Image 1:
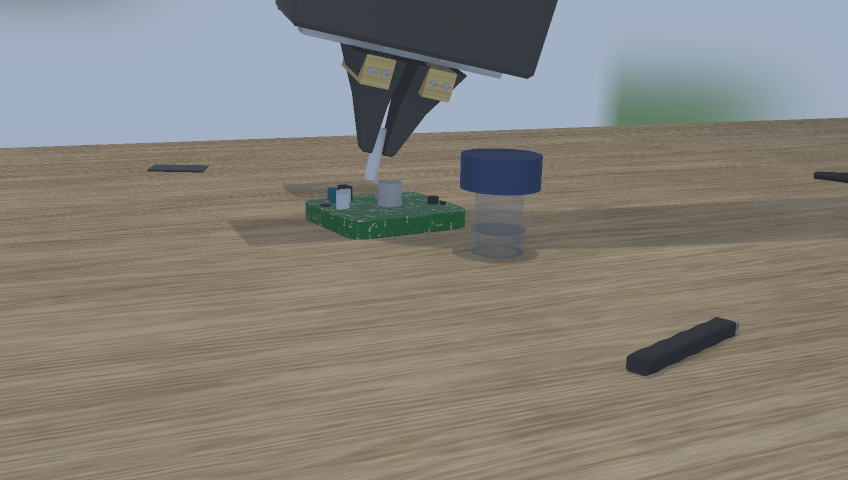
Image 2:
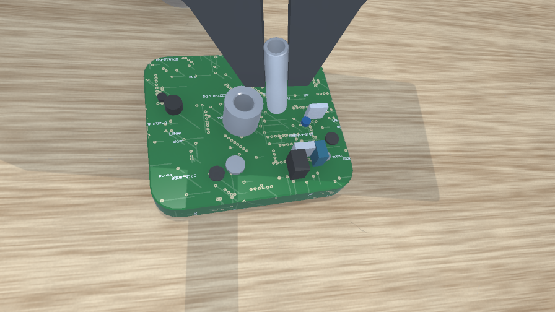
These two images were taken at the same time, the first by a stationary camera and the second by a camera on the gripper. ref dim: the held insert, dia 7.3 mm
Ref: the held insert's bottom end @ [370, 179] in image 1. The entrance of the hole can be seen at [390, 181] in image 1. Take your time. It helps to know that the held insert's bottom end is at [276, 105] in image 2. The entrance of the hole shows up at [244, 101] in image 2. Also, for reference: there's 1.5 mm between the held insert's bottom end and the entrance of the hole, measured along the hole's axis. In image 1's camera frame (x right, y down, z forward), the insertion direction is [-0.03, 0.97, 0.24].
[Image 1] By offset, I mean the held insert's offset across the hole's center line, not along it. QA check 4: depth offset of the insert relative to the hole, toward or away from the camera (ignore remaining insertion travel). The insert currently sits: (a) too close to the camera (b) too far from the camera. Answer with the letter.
a

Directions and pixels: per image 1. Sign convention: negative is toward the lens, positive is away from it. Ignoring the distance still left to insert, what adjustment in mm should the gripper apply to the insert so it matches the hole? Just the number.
2.8

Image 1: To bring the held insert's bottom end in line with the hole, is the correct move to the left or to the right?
Right

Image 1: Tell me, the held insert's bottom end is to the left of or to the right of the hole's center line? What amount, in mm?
Left, 11.7 mm

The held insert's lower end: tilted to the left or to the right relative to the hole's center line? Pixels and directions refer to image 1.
Left

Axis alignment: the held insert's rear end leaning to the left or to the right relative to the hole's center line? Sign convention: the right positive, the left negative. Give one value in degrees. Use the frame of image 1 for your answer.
11

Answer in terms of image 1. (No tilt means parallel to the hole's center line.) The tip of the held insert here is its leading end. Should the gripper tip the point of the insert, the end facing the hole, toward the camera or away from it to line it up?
Away from it

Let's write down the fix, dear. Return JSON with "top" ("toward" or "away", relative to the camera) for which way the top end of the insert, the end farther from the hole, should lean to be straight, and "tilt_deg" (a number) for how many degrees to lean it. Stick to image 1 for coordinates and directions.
{"top": "toward", "tilt_deg": 4}
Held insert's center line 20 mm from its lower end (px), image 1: [377, 146]
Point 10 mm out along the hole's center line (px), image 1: [390, 164]
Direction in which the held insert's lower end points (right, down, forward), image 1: [-0.21, 0.97, 0.15]
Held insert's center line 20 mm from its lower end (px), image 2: [276, 71]
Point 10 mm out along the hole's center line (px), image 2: [247, 85]
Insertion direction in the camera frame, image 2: [-0.19, 0.42, 0.89]
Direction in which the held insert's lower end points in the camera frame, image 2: [0.00, 0.42, 0.91]
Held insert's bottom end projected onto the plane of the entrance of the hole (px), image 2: [276, 107]
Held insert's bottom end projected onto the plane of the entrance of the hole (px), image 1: [370, 182]

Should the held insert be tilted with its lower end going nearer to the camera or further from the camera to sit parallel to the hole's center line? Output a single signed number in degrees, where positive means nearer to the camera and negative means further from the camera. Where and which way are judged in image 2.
3

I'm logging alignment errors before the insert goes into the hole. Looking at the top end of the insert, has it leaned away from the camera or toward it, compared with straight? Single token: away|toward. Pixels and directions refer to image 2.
toward

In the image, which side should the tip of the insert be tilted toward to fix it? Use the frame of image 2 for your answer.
Left

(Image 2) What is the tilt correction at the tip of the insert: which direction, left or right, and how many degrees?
Left, 11°
